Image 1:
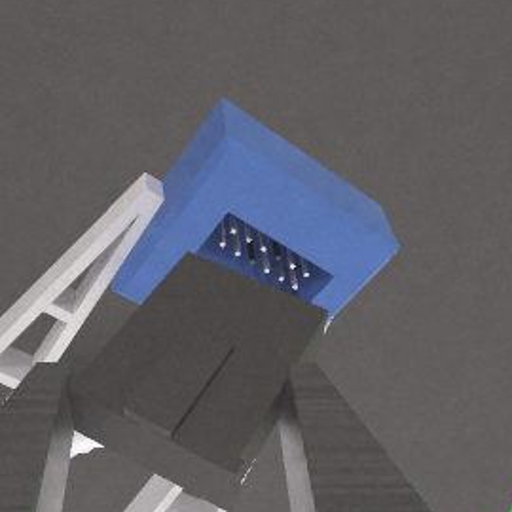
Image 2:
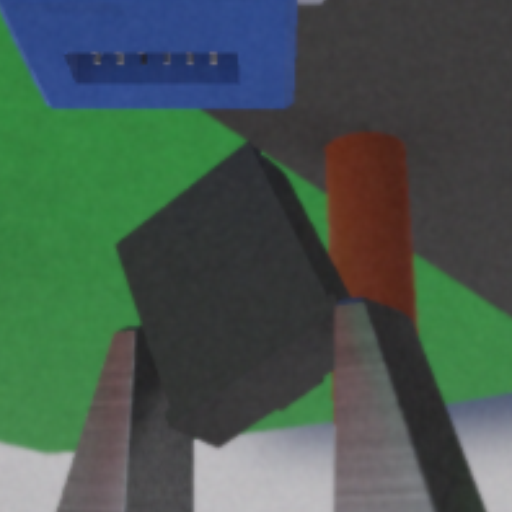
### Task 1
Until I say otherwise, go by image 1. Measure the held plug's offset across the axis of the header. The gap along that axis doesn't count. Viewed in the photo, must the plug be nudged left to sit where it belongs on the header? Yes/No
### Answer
No
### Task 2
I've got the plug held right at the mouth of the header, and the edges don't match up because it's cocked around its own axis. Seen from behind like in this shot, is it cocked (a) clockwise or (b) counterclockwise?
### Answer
b
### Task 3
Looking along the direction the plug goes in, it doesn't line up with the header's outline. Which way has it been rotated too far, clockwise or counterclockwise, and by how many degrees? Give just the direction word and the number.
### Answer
counterclockwise 30
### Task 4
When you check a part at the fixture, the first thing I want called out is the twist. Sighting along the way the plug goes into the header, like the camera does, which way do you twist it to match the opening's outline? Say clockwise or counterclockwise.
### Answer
clockwise
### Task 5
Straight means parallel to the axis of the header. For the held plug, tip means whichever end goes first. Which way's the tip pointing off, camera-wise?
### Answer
Toward the camera.
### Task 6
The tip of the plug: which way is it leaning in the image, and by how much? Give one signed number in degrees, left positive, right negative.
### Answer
-32°
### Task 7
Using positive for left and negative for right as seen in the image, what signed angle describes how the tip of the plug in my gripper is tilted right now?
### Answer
-32°
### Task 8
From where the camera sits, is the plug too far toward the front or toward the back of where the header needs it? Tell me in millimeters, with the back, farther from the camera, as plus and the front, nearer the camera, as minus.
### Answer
-6.2 mm
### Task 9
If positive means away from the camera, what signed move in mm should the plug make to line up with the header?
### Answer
+6.2 mm
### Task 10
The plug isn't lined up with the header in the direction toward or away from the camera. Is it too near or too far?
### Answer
Too near
